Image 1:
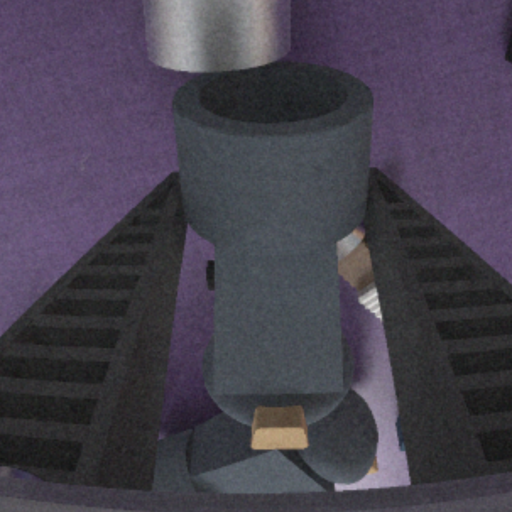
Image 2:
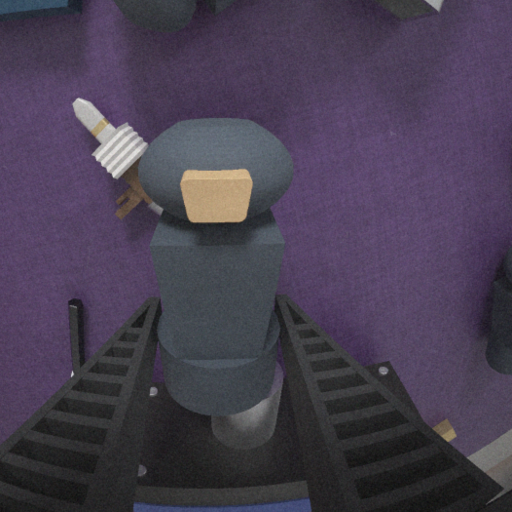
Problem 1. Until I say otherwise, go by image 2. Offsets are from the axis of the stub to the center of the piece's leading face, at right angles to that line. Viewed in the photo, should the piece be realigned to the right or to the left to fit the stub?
Right
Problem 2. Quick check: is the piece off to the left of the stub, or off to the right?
It's off to the left.
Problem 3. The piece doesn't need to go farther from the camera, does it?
Yes, it does.
